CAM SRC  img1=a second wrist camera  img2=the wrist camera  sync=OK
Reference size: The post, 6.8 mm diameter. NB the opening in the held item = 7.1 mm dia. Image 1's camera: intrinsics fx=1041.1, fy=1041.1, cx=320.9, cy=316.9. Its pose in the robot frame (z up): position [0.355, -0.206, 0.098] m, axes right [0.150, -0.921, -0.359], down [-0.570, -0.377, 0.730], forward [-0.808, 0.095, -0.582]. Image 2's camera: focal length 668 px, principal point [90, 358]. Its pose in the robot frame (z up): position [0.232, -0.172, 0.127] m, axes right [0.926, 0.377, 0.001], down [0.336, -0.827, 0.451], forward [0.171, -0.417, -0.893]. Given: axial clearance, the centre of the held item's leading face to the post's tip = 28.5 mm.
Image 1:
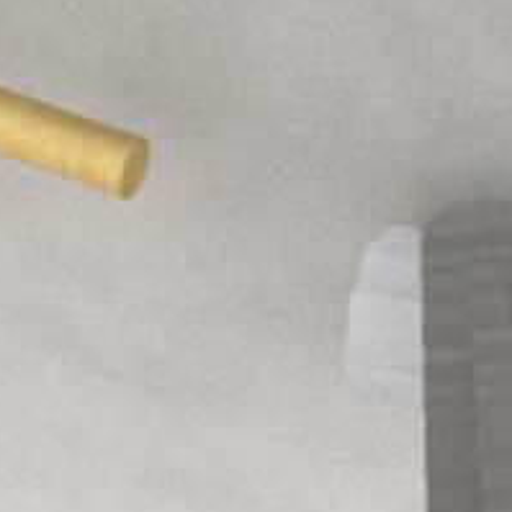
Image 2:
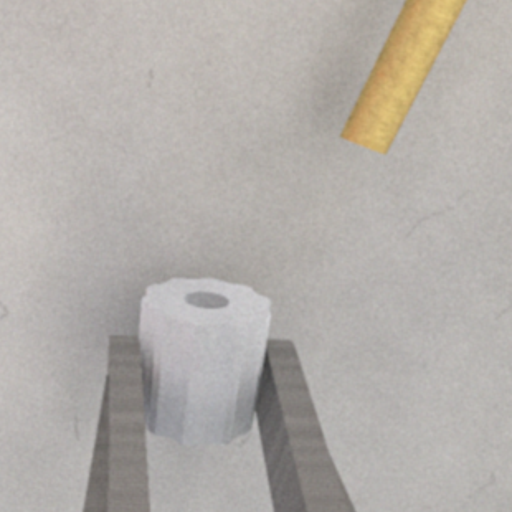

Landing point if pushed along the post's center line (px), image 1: [144, 231]
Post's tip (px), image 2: [362, 145]
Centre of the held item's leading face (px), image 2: [206, 300]
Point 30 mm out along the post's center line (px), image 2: [268, 332]
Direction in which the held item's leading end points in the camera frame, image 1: [-0.92, -0.15, 0.37]
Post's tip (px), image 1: [135, 169]

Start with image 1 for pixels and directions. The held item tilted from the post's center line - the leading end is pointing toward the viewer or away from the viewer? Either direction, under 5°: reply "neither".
Away

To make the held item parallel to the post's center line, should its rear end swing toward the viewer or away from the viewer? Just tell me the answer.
Away
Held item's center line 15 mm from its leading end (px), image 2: [196, 383]

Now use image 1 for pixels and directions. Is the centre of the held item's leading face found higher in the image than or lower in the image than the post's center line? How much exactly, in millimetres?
6.0 mm lower

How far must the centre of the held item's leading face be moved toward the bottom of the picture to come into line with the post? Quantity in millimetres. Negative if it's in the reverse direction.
-6.0
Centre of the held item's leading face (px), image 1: [379, 317]

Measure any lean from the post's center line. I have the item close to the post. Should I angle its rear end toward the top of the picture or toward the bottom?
Bottom

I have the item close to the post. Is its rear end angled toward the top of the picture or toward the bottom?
Top

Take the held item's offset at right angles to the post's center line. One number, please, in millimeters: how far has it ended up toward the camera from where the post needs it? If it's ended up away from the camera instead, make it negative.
-9.3 mm

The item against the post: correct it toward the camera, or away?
toward the camera
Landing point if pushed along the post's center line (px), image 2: [288, 117]

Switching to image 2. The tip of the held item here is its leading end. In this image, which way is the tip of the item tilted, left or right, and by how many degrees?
Left, 15.9 degrees

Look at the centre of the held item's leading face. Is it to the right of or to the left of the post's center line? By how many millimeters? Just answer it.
10.8 mm left

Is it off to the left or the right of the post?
left
